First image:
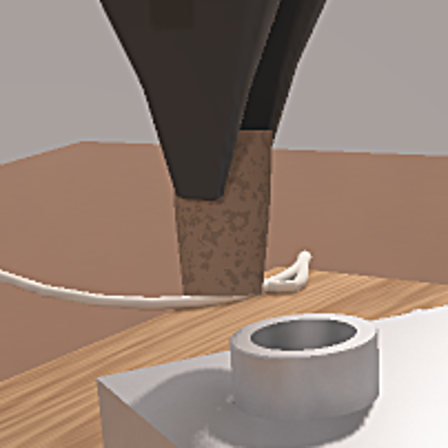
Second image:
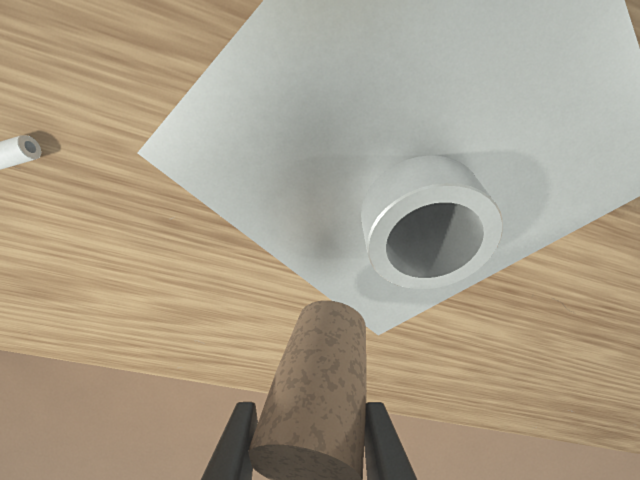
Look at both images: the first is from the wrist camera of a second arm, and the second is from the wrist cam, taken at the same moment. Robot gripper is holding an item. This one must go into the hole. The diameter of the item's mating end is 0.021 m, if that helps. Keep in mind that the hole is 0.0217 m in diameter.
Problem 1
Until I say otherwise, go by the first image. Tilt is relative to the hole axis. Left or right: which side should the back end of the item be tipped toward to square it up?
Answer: Left
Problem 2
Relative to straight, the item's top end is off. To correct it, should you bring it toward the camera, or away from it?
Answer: toward
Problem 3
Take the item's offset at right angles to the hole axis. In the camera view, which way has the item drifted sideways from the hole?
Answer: To the left
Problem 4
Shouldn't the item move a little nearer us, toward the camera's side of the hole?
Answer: Yes
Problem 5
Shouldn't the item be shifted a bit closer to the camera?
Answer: Yes
